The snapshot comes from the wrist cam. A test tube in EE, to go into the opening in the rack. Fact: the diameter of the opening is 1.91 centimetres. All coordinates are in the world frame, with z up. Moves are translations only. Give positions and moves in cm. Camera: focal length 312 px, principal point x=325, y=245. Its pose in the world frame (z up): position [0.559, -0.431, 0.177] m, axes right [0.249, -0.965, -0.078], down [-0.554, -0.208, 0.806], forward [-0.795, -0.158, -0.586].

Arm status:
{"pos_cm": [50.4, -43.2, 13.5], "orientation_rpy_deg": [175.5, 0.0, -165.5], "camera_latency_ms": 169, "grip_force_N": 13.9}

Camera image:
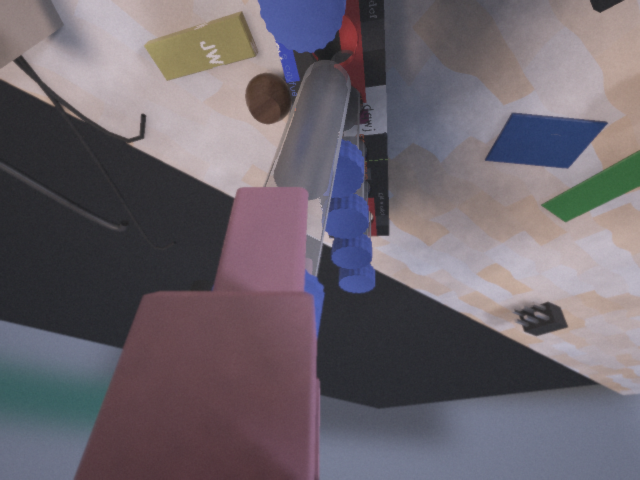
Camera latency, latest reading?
169 ms
